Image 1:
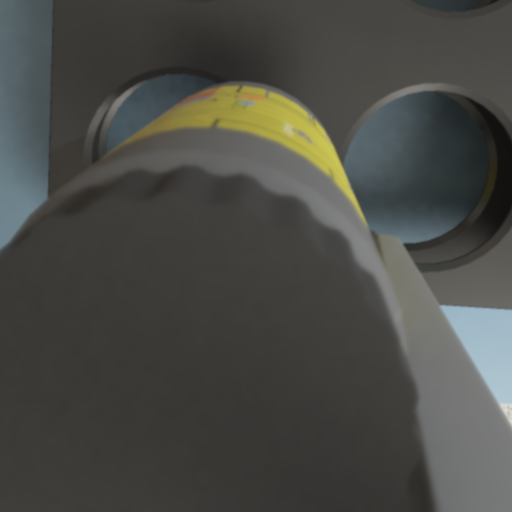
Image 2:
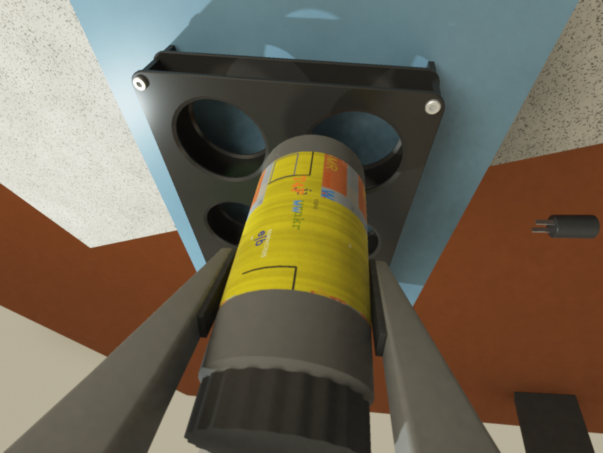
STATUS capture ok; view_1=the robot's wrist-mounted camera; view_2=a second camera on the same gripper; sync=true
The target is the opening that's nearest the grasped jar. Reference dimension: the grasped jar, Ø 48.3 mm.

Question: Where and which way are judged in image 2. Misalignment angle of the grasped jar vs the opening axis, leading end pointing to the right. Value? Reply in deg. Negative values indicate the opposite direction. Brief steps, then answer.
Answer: Leading end at (313, 177)
50 mm back along its center line: (302, 259)
If it were straight, that would be at (293, 262)
The difference has a component of 8.5 px to the right
At about 2.63 px/mm, that's 8.5 / 2.63 = 3.2 mm
Its rear end leans asin(3.2 / 50) = 4° that way, so its leading end points to the left
So: -4

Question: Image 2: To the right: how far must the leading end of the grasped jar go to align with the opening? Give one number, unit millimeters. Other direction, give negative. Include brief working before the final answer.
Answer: Leading end at (313, 177), opening at (352, 157)
Gap along the axis ≈ 18.3 mm
Pushed straight in, it lands at (318, 154)
Its miss has a component of 33.3 px to the left
Scale that way ≈ 1.95 px/mm
Offset = 33.3 / 1.95 = 17.1 mm
So: 17.1

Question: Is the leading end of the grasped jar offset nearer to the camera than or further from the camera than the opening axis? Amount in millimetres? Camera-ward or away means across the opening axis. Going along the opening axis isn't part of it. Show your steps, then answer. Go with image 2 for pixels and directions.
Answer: Leading end at (313, 177), opening at (352, 157)
Gap along the axis ≈ 18.3 mm
Pushed straight in, it lands at (318, 154)
Its miss has a component of 2.6 px further from the camera
Scale that way ≈ 1.59 px/mm
Offset = 2.6 / 1.59 = 1.6 mm
So: further, 1.6 mm

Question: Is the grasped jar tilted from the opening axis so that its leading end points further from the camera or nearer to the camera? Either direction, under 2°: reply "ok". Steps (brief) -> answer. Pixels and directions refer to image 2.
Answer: If it were straight, the grasped jar would be seen about 41° from end-on
It's seen about 38° from end-on
Its rear end leans 41 - 38 = 3° nearer to the camera, so its leading end points further from the camera
So: further
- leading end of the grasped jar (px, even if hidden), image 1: (240, 176)
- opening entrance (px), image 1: (178, 163)
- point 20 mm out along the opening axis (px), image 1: (172, 174)
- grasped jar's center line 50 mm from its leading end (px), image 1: (224, 236)
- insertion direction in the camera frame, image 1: [0.02, -0.14, 0.99]
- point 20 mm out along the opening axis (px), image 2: (349, 183)
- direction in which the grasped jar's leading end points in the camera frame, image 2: [0.11, -0.72, 0.69]
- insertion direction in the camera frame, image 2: [0.18, -0.75, 0.64]
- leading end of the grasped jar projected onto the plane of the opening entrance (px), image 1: (239, 166)

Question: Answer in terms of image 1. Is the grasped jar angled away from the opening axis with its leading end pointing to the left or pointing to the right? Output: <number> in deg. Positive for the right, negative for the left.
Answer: 4
